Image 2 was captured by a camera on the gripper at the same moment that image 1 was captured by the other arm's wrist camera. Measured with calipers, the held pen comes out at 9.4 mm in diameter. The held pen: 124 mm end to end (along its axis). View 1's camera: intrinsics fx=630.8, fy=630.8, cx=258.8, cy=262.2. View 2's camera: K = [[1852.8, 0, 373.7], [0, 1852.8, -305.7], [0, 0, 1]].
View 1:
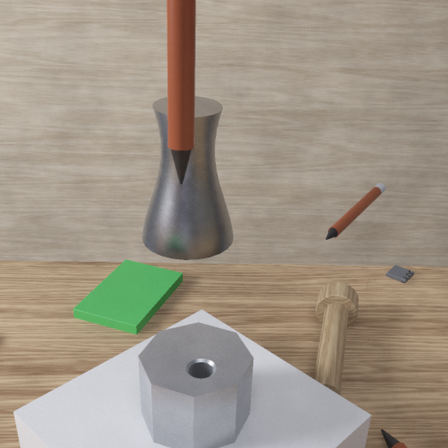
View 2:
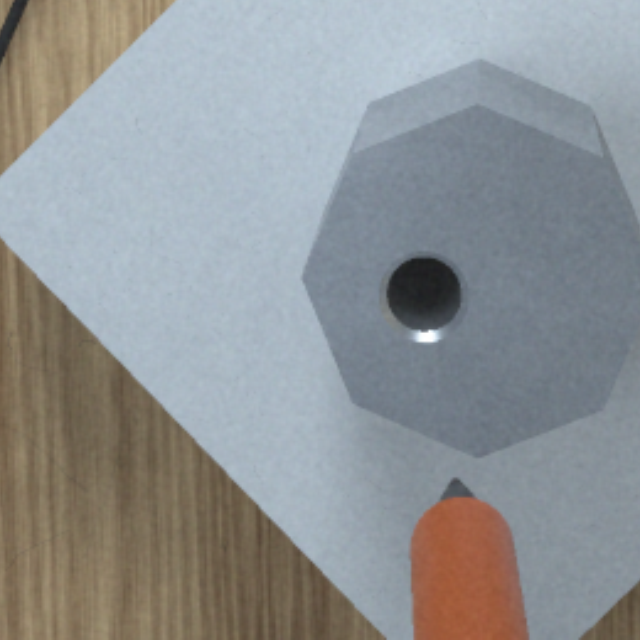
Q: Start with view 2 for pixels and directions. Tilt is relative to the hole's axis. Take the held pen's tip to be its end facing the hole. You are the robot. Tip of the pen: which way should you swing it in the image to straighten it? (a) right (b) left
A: a

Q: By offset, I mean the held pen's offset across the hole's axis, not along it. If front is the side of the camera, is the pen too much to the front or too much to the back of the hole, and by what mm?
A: Too much to the front, 9 mm.

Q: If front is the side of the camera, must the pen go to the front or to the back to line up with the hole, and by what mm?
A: To the back, 9 mm.

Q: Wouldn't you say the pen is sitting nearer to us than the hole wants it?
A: Yes

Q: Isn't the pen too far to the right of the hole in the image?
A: Yes

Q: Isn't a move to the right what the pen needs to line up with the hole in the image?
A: No

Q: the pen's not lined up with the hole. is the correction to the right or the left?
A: to the left
